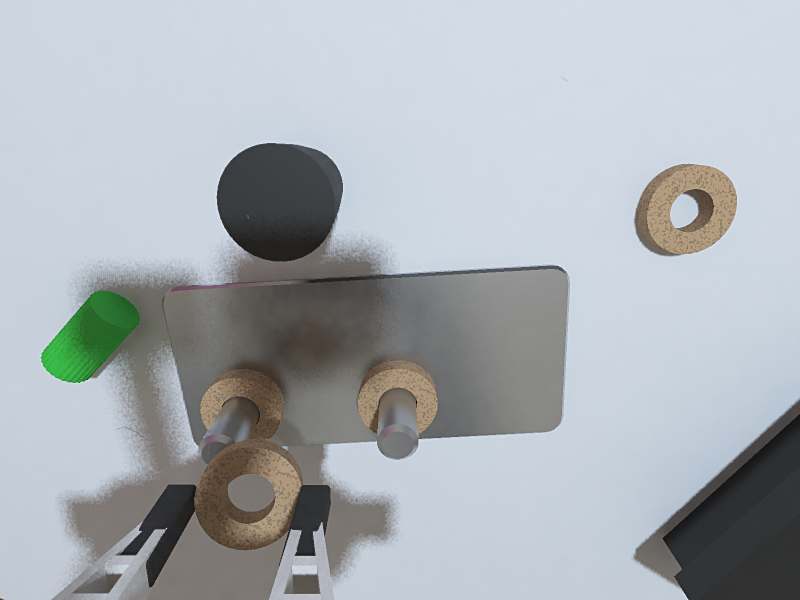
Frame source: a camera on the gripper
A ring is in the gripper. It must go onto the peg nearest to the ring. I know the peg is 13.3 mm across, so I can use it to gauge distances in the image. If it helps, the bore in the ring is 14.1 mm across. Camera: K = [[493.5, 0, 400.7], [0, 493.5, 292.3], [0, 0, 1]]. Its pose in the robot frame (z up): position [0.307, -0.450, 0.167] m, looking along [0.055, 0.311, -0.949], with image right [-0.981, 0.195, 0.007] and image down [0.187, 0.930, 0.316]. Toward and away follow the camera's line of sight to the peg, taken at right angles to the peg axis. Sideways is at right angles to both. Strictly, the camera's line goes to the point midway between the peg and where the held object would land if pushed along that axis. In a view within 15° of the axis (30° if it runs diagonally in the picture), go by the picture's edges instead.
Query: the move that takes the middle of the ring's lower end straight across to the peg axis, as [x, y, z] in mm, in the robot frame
[14.1, -4.3, 0.0]
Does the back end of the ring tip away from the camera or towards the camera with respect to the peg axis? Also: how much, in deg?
Towards, 19°
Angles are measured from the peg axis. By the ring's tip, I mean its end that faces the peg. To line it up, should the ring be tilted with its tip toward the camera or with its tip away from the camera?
Tilt it 19° with its tip toward the camera.
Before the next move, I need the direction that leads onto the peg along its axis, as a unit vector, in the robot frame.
[0.00, 0.00, -1.00]
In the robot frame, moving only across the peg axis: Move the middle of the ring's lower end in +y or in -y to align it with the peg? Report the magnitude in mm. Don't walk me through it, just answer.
-y, 4.3 mm
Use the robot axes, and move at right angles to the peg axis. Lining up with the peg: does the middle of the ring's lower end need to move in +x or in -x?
+x
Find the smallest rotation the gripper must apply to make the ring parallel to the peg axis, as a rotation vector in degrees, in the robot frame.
[-14, 12, 0]
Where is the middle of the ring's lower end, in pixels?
(252, 487)
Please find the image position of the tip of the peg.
(217, 455)
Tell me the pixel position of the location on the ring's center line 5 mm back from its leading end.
(250, 495)
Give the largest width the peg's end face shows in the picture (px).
32 px
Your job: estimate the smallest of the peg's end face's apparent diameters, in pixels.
26 px
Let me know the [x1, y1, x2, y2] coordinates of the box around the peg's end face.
[201, 441, 233, 468]
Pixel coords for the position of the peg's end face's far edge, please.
(212, 466)
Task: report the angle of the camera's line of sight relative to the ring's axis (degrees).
24°
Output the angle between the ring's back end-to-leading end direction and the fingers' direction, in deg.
17°
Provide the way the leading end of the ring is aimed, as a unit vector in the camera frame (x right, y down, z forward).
[-0.16, -0.03, 0.99]
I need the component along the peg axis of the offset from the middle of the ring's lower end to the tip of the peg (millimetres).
13.4 mm
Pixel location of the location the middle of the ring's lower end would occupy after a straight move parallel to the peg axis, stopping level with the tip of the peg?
(264, 458)
